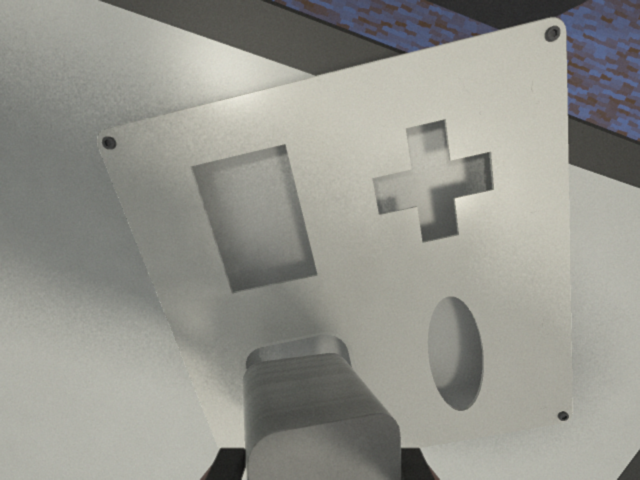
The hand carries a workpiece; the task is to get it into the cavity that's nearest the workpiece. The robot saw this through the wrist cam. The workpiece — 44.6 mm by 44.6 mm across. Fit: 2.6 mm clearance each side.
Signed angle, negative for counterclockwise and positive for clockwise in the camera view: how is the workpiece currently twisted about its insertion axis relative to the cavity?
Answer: 13°

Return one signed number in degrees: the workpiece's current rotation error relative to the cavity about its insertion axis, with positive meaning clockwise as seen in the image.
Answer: 13

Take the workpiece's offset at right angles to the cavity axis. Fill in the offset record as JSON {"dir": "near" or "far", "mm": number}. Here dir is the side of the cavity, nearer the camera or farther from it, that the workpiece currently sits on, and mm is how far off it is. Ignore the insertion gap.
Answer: {"dir": "near", "mm": 6.1}

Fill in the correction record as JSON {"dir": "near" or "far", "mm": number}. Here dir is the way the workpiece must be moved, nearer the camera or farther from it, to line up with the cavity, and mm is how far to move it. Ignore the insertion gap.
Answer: {"dir": "far", "mm": 6.1}

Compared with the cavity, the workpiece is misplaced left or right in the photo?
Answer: Left

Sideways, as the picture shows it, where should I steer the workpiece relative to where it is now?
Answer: Further right

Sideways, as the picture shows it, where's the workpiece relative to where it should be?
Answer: Too far left

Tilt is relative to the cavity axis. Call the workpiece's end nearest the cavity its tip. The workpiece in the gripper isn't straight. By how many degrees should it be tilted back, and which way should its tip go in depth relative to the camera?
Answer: 15°, tip toward the camera

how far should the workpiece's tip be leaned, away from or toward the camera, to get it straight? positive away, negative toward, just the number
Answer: -15°

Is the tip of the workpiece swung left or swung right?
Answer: It's swung left.

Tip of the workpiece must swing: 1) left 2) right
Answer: 2

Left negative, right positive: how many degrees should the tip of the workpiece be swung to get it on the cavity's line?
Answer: 13°
